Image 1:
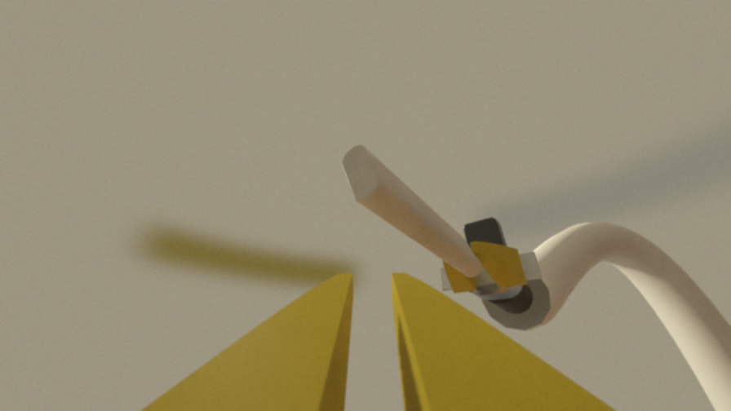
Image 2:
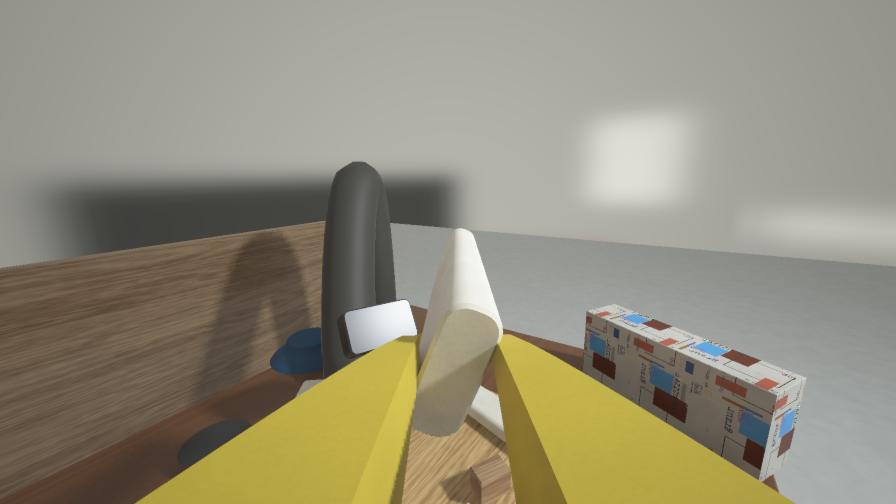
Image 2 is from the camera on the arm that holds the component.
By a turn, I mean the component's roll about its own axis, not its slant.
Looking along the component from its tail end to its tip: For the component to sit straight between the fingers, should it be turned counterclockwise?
Yes
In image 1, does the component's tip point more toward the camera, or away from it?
Toward
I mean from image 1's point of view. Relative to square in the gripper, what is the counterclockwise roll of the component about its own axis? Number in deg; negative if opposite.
23
